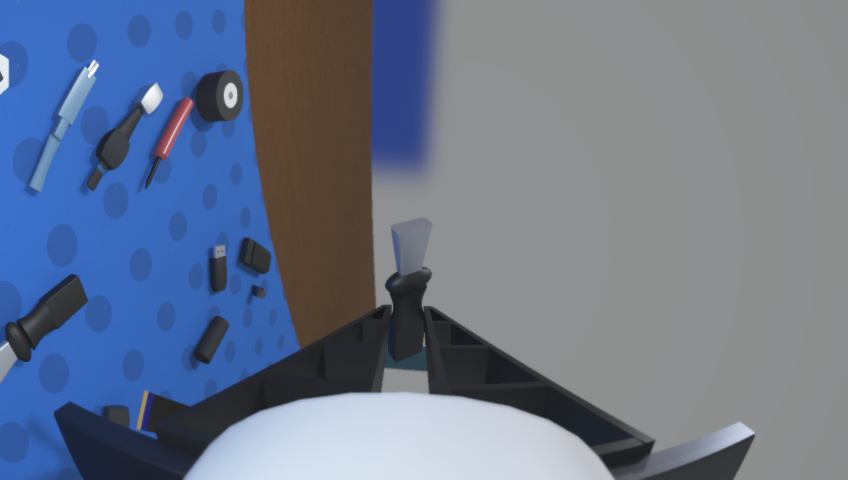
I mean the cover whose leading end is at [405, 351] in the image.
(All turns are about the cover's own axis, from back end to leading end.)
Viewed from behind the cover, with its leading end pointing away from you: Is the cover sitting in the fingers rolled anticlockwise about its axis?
Yes
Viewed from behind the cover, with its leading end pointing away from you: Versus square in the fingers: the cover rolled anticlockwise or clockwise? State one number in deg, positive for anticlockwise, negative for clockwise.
+30
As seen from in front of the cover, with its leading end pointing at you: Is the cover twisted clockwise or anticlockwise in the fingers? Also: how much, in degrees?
Clockwise, 30 deg
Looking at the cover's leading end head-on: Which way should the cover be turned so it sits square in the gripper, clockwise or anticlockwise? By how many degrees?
Anticlockwise, 30 deg
